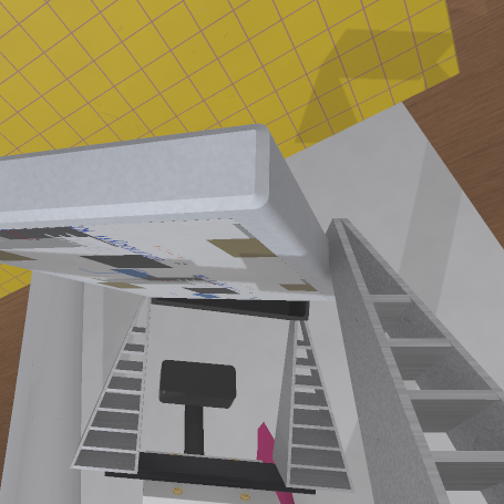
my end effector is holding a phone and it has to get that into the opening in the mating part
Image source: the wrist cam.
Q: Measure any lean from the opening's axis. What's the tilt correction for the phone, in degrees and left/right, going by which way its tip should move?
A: 25° left
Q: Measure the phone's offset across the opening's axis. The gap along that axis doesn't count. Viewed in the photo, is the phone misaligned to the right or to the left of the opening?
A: Left
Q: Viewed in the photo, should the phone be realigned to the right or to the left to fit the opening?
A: Right
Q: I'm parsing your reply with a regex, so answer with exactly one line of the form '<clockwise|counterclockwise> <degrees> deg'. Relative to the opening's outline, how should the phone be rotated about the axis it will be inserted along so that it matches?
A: clockwise 4 deg
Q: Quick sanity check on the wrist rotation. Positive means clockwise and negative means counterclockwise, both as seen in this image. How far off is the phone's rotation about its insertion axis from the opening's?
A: -4°
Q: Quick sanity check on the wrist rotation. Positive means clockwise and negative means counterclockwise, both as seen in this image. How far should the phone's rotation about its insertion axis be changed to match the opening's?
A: 4°
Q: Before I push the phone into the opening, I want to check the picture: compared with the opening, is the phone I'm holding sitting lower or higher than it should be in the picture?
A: higher
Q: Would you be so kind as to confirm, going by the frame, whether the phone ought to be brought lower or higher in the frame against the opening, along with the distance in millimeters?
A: Lower, 1.8 mm
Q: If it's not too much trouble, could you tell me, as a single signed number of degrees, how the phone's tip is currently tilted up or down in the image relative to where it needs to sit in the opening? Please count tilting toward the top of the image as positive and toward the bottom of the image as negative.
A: -4°
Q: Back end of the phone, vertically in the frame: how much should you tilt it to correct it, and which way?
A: 4°, down
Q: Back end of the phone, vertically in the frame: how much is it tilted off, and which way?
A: 4°, up
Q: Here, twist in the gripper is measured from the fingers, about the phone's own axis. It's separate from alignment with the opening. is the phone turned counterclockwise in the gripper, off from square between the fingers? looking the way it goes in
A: no
